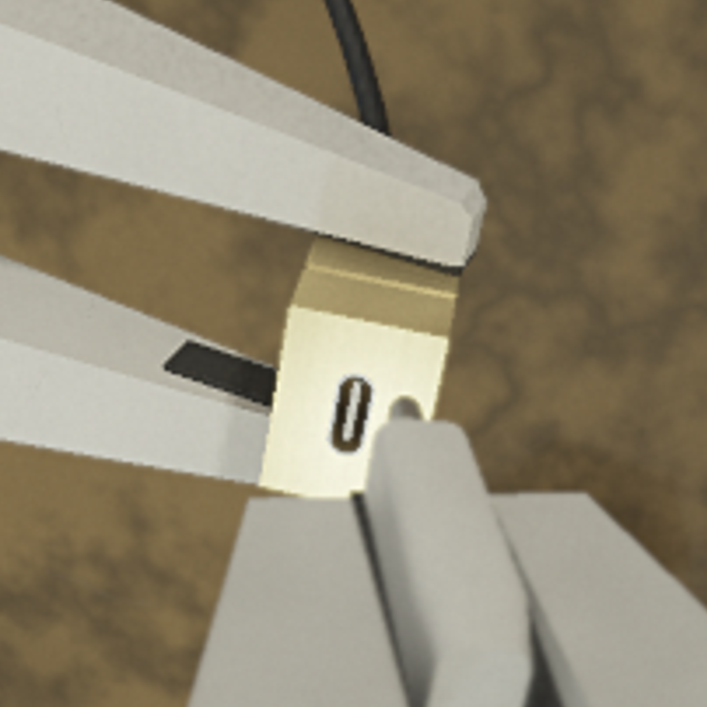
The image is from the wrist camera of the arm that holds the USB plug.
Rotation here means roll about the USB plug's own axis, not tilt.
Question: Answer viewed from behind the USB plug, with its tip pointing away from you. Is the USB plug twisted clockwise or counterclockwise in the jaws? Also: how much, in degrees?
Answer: clockwise, 6°
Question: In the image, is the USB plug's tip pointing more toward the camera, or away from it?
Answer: away
